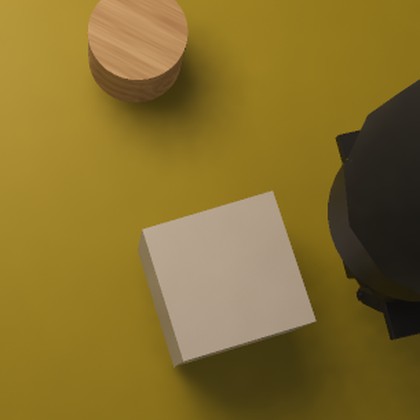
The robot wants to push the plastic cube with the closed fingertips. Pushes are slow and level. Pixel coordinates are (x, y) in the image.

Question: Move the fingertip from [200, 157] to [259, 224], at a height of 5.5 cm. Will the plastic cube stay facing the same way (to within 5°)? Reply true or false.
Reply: false
